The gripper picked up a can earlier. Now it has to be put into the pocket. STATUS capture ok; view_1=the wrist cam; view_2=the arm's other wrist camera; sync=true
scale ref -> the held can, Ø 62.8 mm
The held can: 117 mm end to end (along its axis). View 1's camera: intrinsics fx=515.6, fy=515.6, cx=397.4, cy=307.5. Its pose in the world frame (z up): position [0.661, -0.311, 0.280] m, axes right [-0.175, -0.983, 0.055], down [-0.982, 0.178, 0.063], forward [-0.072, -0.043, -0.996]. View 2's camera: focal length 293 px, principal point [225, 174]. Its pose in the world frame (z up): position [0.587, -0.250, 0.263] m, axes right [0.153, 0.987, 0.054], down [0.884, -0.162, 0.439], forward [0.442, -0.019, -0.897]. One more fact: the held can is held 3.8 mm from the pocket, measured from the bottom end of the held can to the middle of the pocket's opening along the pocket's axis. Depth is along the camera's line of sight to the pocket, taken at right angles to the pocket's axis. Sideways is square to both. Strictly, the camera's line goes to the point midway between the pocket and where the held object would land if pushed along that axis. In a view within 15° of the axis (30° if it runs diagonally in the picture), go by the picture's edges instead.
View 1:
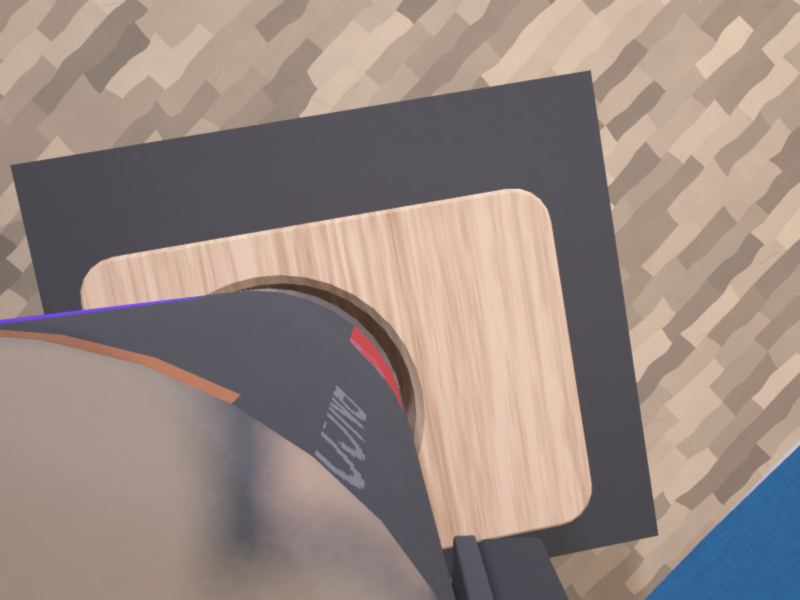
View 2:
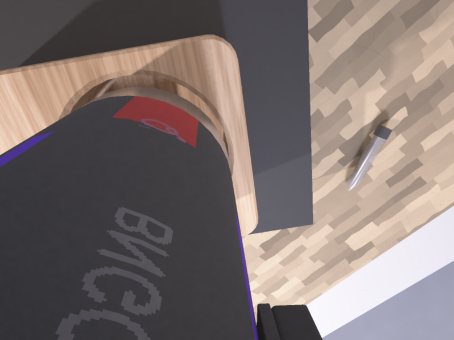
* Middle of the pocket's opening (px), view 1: [282, 418]
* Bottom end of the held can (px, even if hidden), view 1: [272, 419]
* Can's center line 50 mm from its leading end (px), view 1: [206, 516]
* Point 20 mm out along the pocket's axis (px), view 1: [266, 445]
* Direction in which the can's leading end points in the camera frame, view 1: [-0.05, -0.06, 1.00]
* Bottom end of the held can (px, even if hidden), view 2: [149, 167]
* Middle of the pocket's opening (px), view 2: [147, 161]
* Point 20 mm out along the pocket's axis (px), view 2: [136, 184]
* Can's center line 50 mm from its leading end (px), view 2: [112, 253]
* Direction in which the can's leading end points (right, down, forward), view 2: [-0.06, -0.44, 0.90]
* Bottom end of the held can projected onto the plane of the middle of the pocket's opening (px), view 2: [151, 163]
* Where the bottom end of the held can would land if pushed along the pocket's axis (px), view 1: [275, 415]
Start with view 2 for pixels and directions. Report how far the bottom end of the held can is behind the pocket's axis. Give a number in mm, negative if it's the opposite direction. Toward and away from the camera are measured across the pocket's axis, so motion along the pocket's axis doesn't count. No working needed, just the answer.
0.1
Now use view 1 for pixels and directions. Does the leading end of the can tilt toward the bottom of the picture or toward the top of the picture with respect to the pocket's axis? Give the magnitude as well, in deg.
0°
